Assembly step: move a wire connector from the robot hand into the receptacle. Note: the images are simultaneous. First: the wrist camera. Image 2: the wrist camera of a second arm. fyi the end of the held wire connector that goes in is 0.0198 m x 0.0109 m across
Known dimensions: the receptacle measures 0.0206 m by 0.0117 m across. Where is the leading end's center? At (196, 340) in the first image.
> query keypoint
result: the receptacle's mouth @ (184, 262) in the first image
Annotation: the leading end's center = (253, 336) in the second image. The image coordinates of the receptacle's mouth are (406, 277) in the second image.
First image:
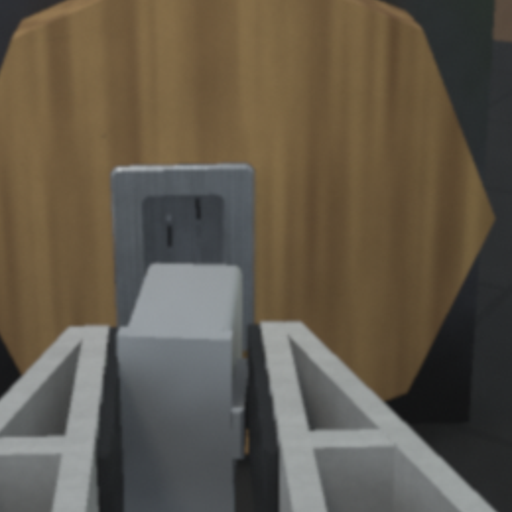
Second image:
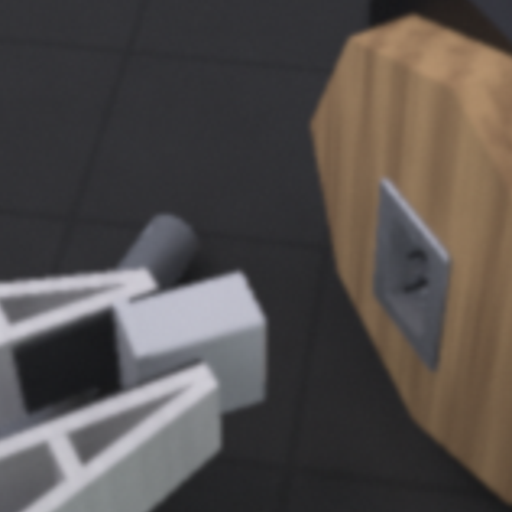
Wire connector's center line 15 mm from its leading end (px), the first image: (181, 407)
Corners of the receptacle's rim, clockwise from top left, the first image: (141, 195), (225, 194), (226, 327), (145, 328)
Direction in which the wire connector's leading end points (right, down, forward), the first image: [0.12, -0.29, 0.95]
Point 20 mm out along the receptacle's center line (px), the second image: (297, 323)
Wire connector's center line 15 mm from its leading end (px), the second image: (160, 363)
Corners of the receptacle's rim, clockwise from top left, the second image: (391, 210), (430, 259), (421, 343), (384, 294)
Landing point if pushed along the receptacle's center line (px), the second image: (411, 270)
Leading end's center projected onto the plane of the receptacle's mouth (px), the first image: (192, 243)

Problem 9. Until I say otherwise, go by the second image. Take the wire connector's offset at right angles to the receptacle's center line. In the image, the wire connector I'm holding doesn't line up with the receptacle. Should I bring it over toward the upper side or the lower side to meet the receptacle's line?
lower

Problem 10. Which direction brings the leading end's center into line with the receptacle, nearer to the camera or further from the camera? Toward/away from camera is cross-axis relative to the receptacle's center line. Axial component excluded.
Further

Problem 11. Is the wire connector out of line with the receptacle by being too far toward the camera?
Yes

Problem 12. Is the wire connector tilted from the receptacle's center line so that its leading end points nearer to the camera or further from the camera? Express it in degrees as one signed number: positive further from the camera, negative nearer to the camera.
-3.3

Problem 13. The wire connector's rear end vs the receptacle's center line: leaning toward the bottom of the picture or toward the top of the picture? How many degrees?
Up, 6.3 degrees

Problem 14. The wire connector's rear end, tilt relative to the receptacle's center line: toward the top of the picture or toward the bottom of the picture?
Up
